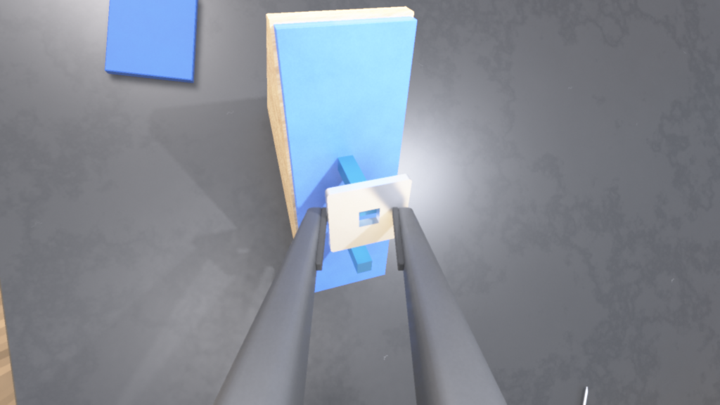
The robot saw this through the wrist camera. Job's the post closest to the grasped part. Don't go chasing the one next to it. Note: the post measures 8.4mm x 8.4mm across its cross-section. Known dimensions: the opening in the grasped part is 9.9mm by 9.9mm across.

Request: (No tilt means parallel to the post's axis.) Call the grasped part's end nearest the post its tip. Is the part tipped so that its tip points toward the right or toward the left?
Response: Its tip points toward the right.
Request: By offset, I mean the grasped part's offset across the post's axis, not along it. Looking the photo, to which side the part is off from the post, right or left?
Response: Left
